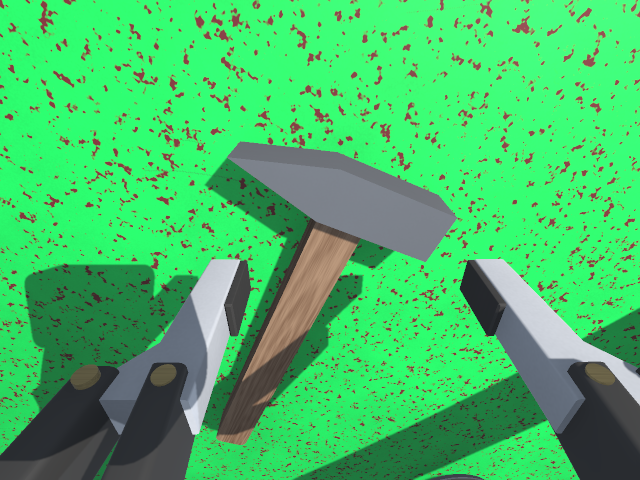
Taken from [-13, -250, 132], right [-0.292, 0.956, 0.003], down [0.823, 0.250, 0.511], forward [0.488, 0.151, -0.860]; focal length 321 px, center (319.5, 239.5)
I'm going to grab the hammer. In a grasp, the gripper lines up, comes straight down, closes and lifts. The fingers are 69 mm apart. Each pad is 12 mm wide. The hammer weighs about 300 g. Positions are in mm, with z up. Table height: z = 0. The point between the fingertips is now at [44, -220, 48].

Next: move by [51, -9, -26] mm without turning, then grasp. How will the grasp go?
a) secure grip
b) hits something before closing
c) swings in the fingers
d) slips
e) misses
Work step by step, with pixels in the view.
Open fingertips: [219, 320] and [367, 320]
Their height above the table: 22 mm
Way in: clear.
Between the pads: nothing. They close 5 mm short of it.
Answer: e
